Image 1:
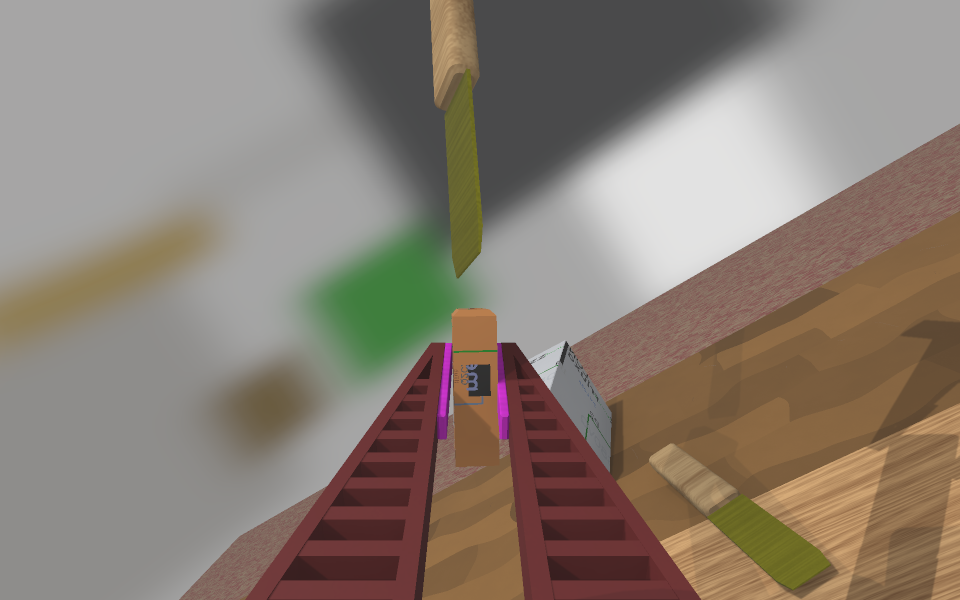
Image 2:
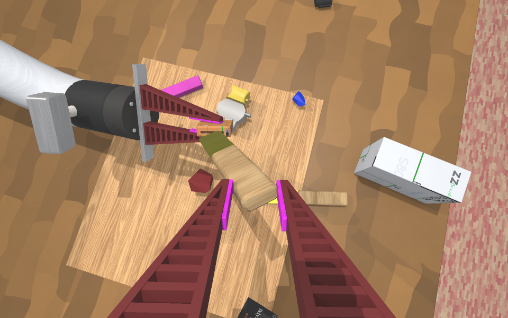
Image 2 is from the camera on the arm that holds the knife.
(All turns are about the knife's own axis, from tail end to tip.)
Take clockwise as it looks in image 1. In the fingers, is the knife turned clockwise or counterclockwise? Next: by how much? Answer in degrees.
Clockwise, 19 deg
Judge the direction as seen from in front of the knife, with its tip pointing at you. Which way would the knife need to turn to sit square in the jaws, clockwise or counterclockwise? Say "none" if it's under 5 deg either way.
Counterclockwise
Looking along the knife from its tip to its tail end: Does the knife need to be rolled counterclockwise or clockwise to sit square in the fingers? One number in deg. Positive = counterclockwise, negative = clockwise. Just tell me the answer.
19
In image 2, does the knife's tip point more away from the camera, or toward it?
Away
